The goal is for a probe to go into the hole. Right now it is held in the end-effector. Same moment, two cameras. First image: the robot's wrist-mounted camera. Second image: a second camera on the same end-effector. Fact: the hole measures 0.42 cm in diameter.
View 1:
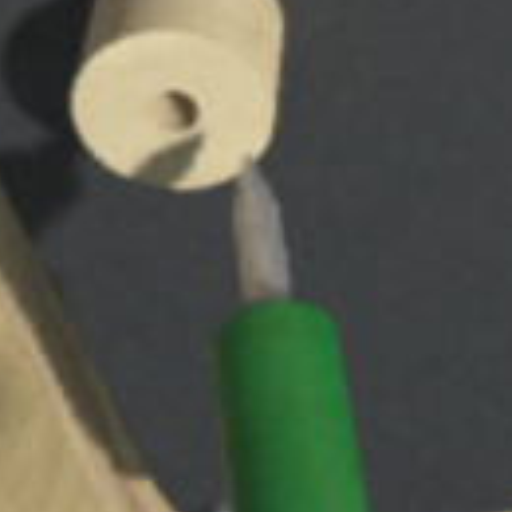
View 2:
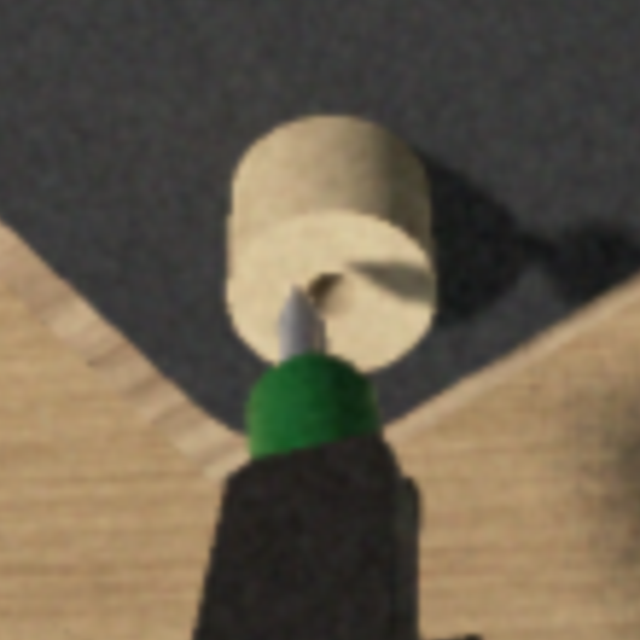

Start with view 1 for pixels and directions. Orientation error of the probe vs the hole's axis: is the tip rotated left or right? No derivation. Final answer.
Left
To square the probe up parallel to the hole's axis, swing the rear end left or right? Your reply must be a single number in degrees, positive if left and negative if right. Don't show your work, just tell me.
13
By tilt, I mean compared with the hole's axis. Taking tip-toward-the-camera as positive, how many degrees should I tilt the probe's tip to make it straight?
-7 degrees
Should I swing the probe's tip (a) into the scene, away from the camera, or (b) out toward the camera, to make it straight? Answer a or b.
a
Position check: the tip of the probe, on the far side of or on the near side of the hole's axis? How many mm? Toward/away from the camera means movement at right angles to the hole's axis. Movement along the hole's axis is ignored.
Near side, 1.4 mm
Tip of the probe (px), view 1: (247, 155)
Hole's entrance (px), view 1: (172, 111)
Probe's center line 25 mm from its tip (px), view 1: (293, 476)
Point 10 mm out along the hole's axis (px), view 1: (156, 208)
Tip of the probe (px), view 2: (295, 286)
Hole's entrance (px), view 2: (332, 295)
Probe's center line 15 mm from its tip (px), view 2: (312, 411)
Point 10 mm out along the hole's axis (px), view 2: (333, 402)
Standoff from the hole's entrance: 5.0 mm
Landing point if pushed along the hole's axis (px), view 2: (295, 235)
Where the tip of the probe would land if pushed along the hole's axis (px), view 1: (252, 108)
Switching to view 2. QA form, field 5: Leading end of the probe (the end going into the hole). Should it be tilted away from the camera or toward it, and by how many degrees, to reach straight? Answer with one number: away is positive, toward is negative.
-14°
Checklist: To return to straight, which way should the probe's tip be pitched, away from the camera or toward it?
The tip should be pitched 14° toward the camera.
